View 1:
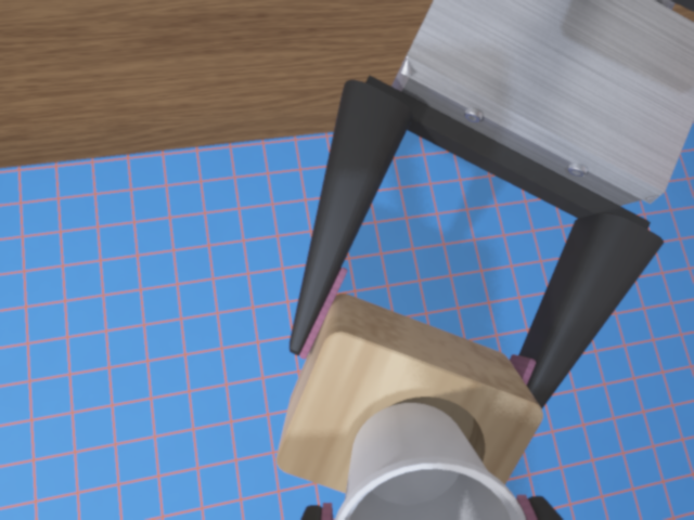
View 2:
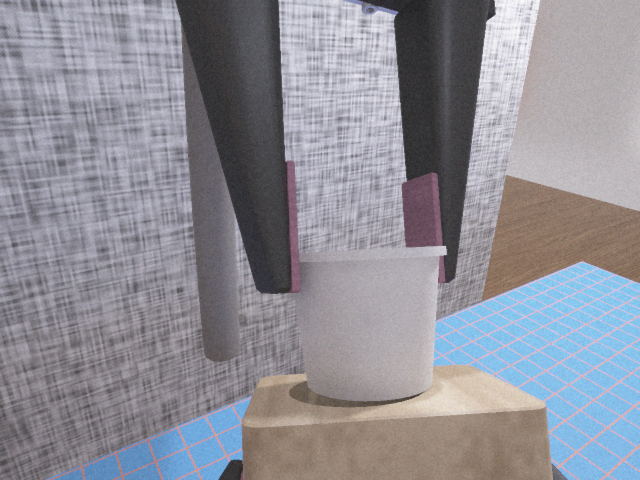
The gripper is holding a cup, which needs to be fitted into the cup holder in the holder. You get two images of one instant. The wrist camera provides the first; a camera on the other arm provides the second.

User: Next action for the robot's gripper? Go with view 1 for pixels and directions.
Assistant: Swing the cup's back end 3.1° away from the camera, pivoting on its leading end. Shift the cup 4 mm right. Then guide it straight in.
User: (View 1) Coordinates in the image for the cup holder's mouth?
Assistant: (423, 451)
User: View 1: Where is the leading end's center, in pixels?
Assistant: (409, 455)
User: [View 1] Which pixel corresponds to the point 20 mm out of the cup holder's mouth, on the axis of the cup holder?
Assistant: (436, 511)
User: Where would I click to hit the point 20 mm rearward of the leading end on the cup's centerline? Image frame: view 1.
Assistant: (421, 512)
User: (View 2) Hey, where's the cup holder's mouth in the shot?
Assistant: (356, 387)
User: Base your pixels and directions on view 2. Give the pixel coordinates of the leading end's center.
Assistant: (368, 380)
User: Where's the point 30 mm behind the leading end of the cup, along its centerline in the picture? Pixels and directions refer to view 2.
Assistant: (362, 252)
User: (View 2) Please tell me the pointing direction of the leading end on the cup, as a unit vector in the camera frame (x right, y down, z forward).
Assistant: [0.05, 1.00, -0.02]
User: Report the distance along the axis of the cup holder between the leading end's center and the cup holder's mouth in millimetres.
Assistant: 1 mm
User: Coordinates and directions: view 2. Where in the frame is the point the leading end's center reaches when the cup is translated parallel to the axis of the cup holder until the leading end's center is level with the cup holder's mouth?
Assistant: (369, 385)
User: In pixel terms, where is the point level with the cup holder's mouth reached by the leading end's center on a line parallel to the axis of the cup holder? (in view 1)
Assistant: (408, 452)
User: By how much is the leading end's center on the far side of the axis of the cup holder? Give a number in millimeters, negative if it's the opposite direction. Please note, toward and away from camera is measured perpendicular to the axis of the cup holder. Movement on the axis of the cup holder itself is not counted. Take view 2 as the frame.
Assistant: +2
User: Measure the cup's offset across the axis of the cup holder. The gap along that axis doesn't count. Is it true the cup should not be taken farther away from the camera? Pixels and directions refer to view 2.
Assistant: Yes
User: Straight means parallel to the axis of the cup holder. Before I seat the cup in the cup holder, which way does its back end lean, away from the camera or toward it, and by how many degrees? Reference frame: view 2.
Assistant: Toward the camera, by 3.6 degrees.
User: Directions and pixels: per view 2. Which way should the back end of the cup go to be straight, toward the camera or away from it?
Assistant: Away from the camera, by 3.6°.
